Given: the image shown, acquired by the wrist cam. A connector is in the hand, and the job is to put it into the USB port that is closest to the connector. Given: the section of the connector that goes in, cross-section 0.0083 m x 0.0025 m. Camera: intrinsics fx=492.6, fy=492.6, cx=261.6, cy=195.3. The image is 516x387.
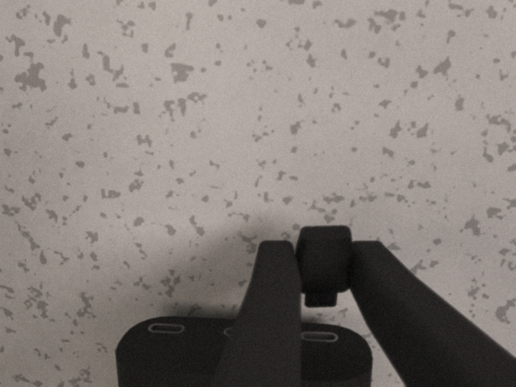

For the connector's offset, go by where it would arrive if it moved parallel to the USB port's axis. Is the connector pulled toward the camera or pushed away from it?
pulled
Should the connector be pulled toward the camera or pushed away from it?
pushed
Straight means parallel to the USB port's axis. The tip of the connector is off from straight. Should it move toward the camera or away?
toward
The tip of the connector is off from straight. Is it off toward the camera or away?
away
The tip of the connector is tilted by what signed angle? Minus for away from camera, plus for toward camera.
-21°
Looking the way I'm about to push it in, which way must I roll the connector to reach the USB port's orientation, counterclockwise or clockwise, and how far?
Clockwise, 6°.
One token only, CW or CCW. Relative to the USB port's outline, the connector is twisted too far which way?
CCW
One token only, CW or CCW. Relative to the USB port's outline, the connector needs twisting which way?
CW
